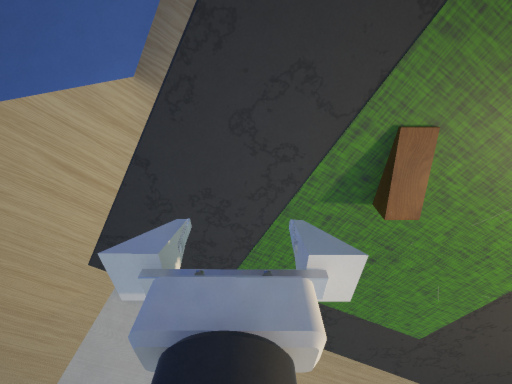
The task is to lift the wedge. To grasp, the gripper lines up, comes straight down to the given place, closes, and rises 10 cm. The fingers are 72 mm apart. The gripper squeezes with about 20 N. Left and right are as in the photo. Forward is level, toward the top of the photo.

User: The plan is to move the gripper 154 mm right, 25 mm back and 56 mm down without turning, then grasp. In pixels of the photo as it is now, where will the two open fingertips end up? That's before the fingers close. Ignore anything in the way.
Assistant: (361, 206) and (432, 206)

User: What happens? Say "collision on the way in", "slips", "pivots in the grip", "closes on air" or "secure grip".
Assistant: secure grip

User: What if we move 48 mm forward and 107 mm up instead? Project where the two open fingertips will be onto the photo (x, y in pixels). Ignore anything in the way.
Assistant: (25, 377) and (375, 378)
